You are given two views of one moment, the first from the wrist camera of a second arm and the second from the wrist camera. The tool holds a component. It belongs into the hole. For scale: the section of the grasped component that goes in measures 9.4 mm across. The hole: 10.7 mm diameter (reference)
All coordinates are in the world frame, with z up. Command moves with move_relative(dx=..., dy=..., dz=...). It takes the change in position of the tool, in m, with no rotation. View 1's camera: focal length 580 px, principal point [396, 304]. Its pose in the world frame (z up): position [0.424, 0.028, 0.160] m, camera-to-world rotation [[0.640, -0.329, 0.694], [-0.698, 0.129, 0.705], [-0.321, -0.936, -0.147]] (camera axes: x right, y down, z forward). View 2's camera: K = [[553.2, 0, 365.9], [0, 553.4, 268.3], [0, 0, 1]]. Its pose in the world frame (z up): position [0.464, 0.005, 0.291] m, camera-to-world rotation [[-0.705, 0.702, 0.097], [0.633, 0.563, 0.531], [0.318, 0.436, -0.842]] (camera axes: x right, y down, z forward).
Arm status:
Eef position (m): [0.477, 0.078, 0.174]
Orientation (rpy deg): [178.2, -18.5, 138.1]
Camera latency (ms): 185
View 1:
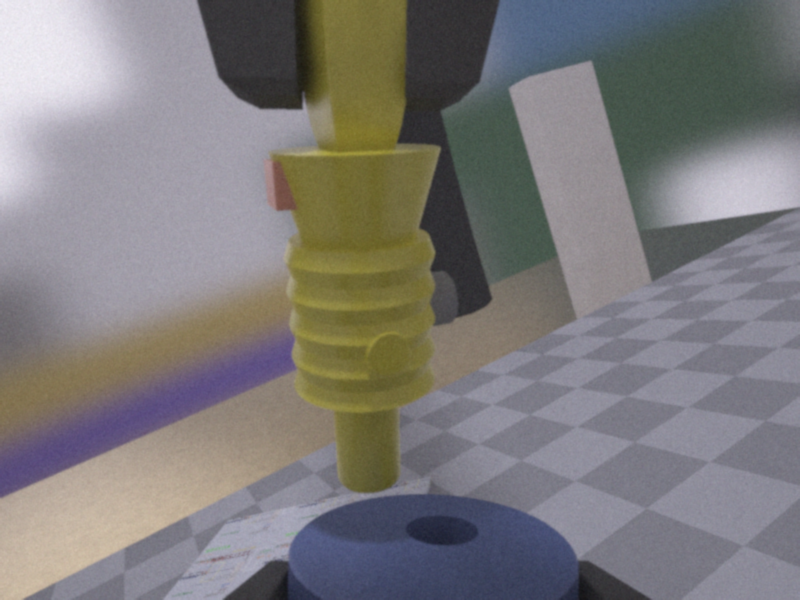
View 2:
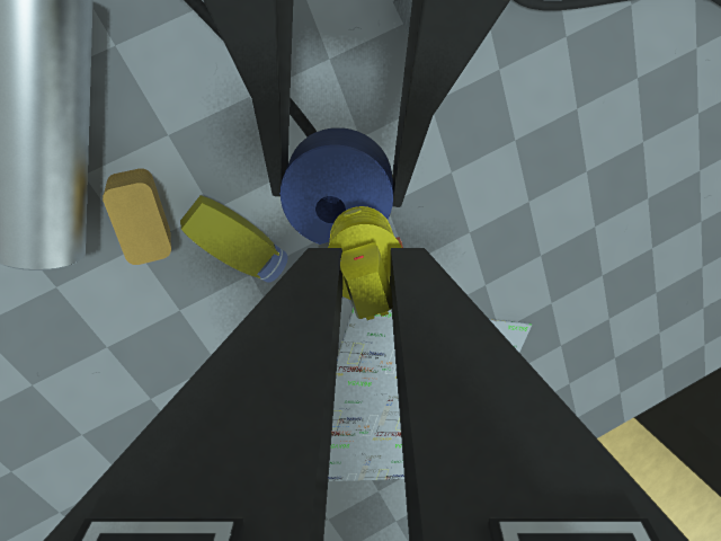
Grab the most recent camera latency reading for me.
185 ms
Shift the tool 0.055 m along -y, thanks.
move_relative(dx=0.000, dy=-0.055, dz=0.000)
